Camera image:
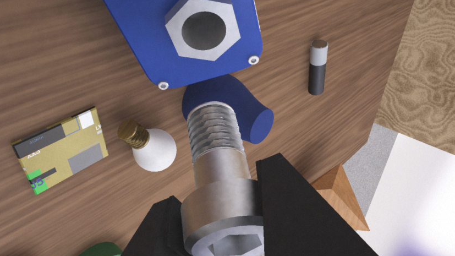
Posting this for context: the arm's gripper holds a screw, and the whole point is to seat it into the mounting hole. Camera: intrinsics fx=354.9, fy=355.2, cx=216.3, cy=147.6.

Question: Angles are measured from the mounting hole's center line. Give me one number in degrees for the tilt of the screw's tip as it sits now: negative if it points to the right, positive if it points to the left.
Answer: +3°
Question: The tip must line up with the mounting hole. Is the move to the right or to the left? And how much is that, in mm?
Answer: Right, 1.5 mm
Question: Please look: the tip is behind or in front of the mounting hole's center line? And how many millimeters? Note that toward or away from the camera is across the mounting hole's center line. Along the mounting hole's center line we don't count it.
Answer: Behind, 1.4 mm
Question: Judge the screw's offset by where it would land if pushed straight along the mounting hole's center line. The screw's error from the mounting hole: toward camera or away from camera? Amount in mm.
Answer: Away from camera, 1.4 mm.
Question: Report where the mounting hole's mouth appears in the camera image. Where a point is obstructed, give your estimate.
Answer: (203, 31)
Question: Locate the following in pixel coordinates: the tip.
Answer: (210, 117)
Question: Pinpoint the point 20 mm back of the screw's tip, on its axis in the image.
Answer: (220, 169)
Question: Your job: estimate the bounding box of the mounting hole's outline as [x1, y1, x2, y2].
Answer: [181, 11, 226, 50]
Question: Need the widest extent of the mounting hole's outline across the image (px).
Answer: 45 px
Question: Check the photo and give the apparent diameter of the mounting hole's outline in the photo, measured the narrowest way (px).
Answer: 39 px
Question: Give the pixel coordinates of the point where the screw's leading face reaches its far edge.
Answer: (212, 132)
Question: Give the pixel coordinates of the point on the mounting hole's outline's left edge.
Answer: (181, 34)
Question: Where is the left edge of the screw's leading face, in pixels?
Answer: (188, 121)
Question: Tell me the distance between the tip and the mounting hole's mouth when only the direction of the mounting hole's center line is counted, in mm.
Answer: 43.5 mm
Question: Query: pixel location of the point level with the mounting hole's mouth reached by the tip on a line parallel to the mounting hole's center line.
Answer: (200, 35)
